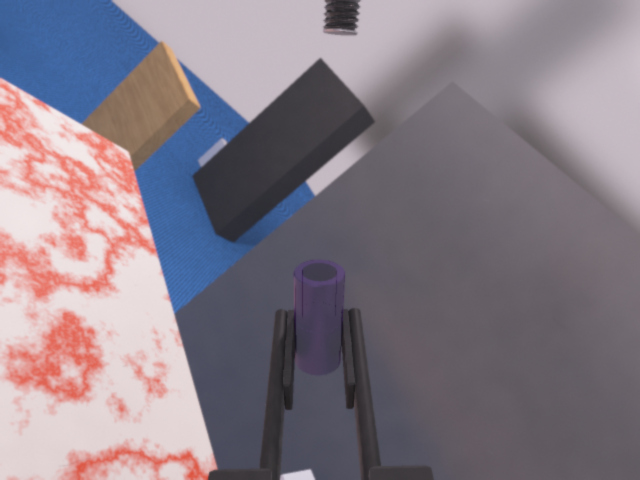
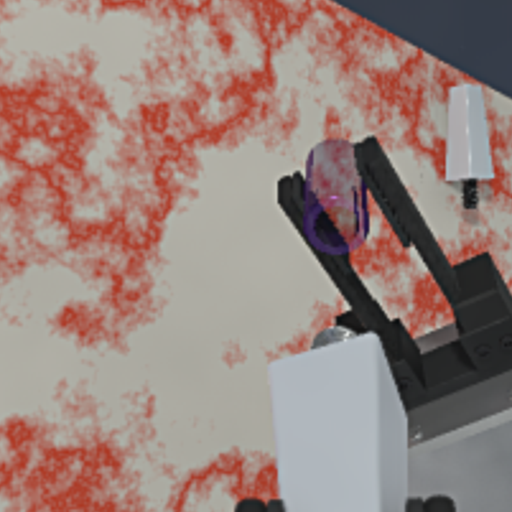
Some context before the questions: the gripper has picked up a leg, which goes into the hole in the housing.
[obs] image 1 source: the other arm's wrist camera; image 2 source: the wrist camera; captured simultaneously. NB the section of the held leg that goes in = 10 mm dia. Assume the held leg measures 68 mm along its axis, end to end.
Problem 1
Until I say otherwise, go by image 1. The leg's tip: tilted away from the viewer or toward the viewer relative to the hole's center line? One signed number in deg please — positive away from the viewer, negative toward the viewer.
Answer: -4.8
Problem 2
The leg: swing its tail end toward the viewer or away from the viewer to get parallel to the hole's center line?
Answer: Toward
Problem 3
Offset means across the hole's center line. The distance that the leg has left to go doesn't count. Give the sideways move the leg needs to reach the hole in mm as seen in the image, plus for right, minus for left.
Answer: -4 mm
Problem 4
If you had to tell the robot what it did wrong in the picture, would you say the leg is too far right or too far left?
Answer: I'd say it's too far right.
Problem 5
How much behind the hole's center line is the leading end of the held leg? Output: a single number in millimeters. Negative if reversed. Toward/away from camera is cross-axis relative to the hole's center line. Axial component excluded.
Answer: 10
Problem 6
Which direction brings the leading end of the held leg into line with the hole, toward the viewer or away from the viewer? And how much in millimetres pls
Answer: Toward, 10 mm
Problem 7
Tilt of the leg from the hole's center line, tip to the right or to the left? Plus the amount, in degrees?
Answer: Left, 3.1°
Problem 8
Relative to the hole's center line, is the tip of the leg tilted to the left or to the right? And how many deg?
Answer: Left, 3.1°
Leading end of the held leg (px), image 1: (340, 33)
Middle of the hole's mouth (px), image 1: (319, 271)
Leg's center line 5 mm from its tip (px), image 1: (341, 13)
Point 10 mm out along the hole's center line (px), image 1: (319, 244)
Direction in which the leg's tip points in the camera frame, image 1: [-0.07, 0.93, 0.36]
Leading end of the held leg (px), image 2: (336, 347)
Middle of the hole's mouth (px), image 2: (336, 226)
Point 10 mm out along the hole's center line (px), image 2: (336, 246)
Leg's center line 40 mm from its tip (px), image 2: (342, 472)
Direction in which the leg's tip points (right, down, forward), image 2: [-0.04, -0.43, 0.90]
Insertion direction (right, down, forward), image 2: [-0.03, -0.52, 0.85]
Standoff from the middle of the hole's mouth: 70 mm
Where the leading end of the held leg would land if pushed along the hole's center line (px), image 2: (334, 186)
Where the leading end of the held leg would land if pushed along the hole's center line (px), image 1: (332, 256)
